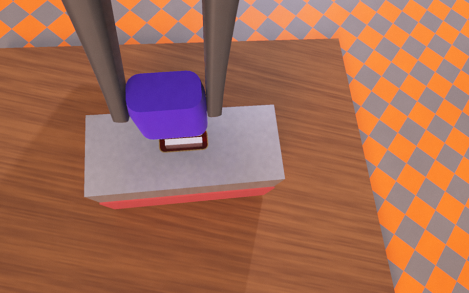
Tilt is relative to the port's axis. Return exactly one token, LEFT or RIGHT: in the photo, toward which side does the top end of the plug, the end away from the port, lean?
LEFT
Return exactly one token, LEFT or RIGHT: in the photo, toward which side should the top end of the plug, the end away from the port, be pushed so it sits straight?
RIGHT
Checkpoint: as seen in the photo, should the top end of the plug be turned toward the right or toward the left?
right
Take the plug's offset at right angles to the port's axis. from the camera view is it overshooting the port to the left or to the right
to the left
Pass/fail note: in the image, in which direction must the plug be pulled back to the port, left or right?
Right
